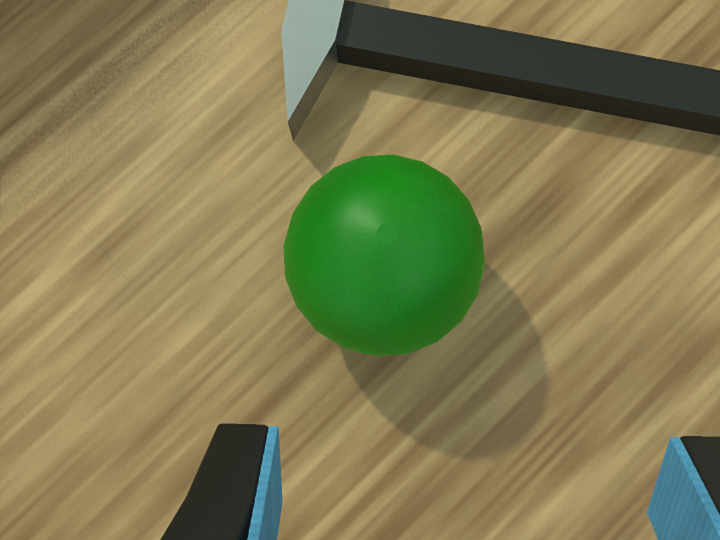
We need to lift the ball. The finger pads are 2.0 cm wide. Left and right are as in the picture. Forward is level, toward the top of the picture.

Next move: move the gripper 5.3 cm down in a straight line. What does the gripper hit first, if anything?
Nothing
